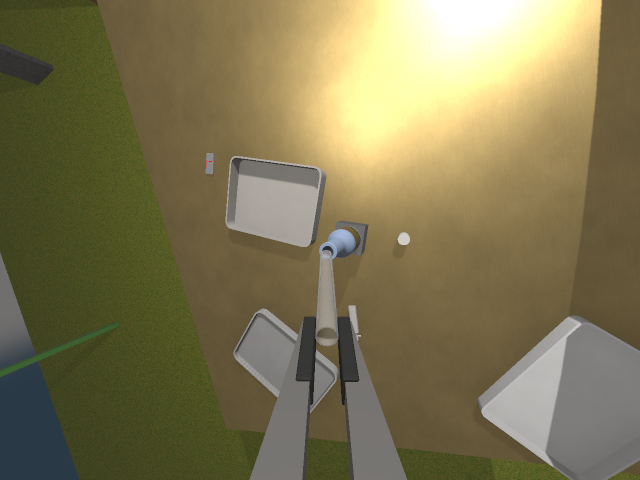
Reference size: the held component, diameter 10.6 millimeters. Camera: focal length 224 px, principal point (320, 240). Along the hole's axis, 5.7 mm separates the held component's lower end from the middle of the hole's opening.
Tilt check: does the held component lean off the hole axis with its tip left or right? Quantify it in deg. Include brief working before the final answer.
Tip at (325, 255)
50 mm back along its center line: (326, 280)
If it were straight, that would be at (303, 270)
The difference has a component of 20.9 px right
At about 1.34 px/mm, that's 20.9 / 1.34 = 15.6 mm
Its rear end leans asin(15.6 / 50) = 18° that way, so its tip points left
So: Left, 18°

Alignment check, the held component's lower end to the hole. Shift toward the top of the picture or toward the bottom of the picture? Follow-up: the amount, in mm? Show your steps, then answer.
Tip at (325, 255), hole at (327, 251)
Gap along the axis ≈ 5.7 mm
Pushed straight in, it lands at (327, 254)
Its miss has a component of 2.2 px toward the bottom of the picture
Scale that way ≈ 1.05 px/mm
Offset = 2.2 / 1.05 = 2.1 mm
So: Up, 2.1 mm

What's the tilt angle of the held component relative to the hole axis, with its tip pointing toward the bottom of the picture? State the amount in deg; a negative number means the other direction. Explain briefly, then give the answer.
Tip at (325, 255)
50 mm back along its center line: (326, 280)
If it were straight, that would be at (303, 270)
The difference has a component of 8.9 px toward the bottom of the picture
At about 1.37 px/mm, that's 8.9 / 1.37 = 6.5 mm
Its rear end leans asin(6.5 / 50) = 7° that way, so its tip points toward the top of the picture
So: -7

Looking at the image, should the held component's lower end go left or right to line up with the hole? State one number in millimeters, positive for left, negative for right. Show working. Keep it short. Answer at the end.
Tip at (325, 255), hole at (327, 251)
Gap along the axis ≈ 5.7 mm
Pushed straight in, it lands at (327, 254)
Its miss has a component of 0.1 px right
Scale that way ≈ 1.02 px/mm
Offset = 0.1 / 1.02 = 0.1 mm
So: 0.1
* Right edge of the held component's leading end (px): (331, 255)
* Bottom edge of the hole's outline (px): (327, 257)
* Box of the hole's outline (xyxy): [322, 245, 333, 257]
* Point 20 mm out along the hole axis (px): (320, 256)
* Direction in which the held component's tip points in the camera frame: [0.02, -0.28, 0.96]
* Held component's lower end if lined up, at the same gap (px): (325, 253)
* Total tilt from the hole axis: 20°
